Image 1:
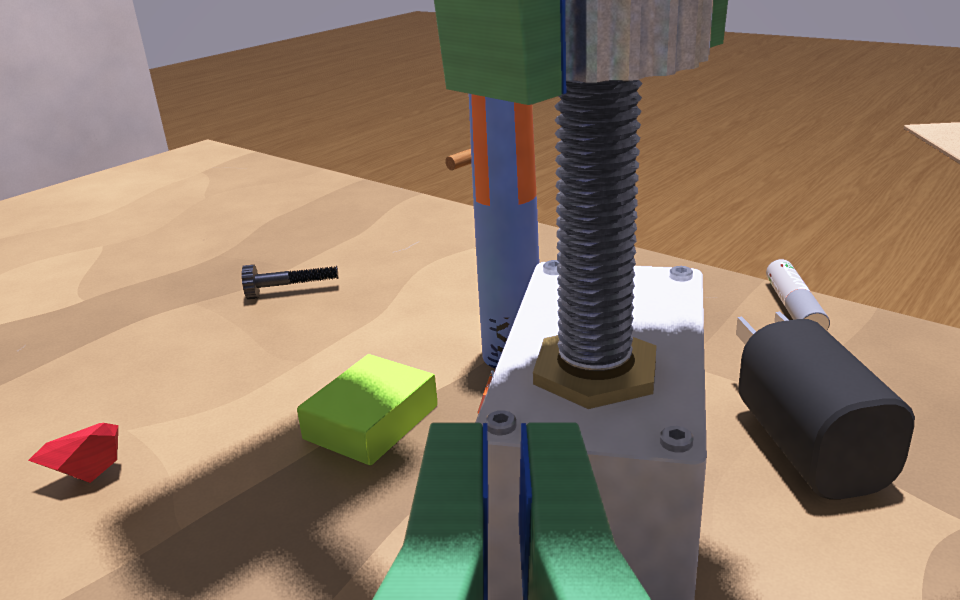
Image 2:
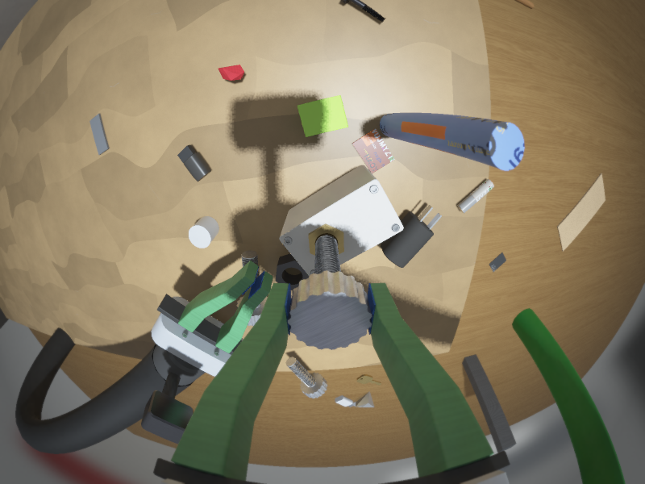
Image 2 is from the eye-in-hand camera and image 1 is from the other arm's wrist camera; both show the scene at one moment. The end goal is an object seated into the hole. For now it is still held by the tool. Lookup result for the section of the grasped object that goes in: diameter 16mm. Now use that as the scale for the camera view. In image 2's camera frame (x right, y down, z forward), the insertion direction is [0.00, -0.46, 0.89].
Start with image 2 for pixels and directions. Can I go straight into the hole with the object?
Yes. It's lined up and straight, so guide it straight in.

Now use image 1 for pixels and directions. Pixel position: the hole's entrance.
(595, 358)

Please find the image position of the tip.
(594, 352)

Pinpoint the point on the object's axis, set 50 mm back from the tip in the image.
(597, 122)

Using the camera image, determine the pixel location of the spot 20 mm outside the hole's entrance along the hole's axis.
(596, 275)

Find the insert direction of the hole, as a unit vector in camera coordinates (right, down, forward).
[0.06, 0.89, 0.45]

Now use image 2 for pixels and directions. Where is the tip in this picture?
(326, 244)

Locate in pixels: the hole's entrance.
(326, 243)

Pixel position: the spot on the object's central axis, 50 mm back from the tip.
(328, 288)

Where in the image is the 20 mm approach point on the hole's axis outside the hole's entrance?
(327, 258)

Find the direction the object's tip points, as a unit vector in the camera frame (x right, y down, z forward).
[-0.01, -0.46, 0.89]

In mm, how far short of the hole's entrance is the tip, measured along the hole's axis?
2 mm

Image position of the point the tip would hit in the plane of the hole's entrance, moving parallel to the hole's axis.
(326, 243)

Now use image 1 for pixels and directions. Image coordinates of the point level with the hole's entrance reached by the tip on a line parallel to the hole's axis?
(594, 358)

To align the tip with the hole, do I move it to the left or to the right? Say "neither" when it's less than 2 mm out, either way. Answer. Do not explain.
neither

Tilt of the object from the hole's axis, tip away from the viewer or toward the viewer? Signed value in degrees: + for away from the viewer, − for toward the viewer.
0
